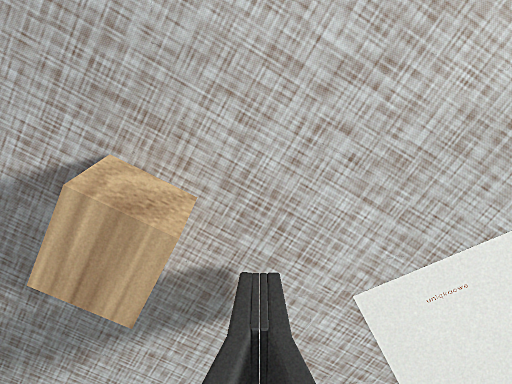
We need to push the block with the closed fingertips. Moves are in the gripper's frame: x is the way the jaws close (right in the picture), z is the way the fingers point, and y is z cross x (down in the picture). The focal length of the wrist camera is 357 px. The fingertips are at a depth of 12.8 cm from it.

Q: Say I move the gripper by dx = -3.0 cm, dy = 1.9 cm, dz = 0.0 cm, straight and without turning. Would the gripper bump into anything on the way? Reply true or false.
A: false
